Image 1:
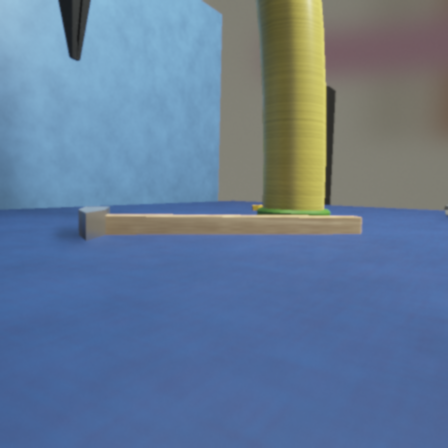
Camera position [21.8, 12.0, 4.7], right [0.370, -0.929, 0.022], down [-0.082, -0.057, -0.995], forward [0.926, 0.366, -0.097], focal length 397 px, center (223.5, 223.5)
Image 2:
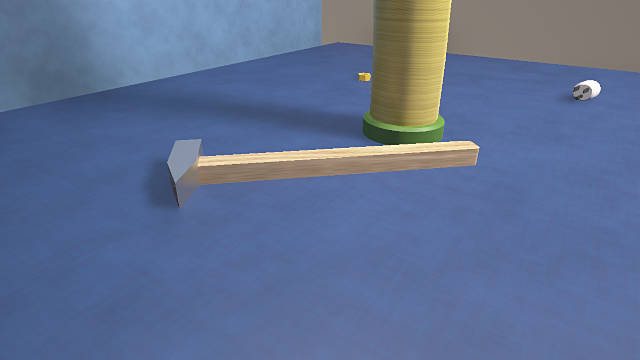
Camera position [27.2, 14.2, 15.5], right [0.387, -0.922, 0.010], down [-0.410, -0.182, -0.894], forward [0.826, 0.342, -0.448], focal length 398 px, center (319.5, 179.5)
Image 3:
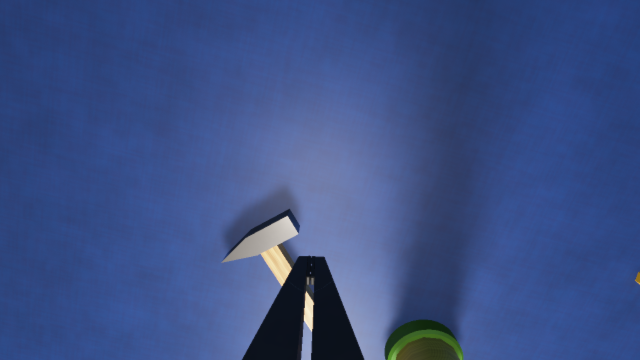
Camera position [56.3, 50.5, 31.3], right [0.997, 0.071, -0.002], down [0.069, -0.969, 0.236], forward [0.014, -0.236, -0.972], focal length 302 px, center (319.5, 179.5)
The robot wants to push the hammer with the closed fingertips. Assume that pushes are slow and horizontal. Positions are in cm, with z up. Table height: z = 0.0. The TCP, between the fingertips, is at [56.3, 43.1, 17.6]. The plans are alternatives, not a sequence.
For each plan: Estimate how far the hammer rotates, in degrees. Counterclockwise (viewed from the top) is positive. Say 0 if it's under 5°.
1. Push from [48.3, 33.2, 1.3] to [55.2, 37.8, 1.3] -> -24
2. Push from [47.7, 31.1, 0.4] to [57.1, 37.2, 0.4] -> 52
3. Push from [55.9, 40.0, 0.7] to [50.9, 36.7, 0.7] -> 22
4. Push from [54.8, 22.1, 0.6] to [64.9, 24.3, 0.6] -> 22
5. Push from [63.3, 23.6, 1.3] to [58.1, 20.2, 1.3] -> -16
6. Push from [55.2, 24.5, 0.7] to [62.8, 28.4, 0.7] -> 30
